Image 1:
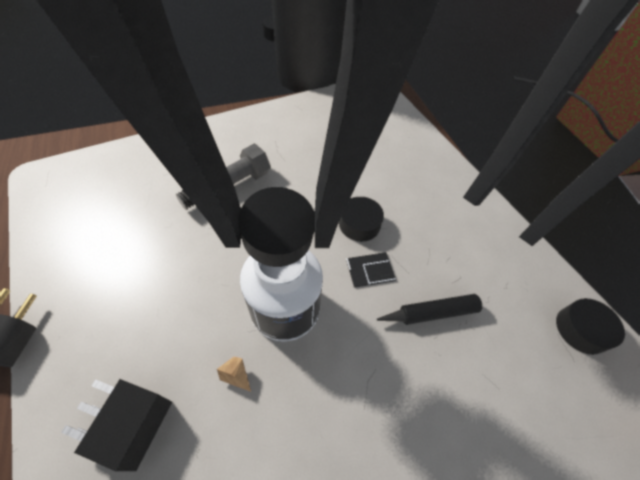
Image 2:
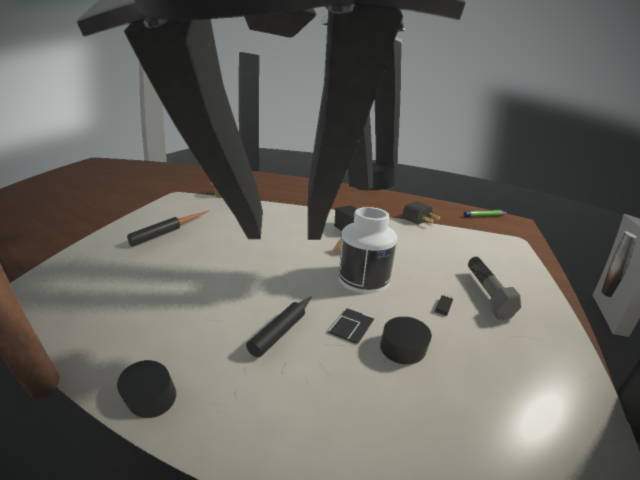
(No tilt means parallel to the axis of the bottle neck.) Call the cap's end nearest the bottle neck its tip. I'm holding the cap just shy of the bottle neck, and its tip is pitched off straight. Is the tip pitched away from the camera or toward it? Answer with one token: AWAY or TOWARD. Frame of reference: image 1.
AWAY
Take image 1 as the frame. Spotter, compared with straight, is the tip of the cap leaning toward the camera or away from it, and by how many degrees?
Away from the camera, 9°
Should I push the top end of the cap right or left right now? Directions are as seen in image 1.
Left
